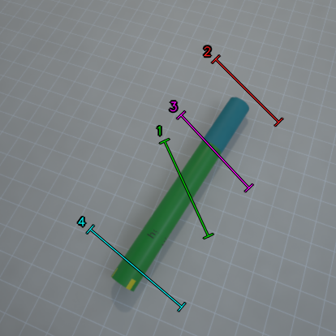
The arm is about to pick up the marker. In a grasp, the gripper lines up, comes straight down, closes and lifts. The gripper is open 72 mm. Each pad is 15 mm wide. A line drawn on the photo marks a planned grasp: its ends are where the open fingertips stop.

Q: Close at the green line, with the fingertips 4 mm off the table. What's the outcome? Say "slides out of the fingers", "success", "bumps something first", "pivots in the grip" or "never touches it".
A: slides out of the fingers
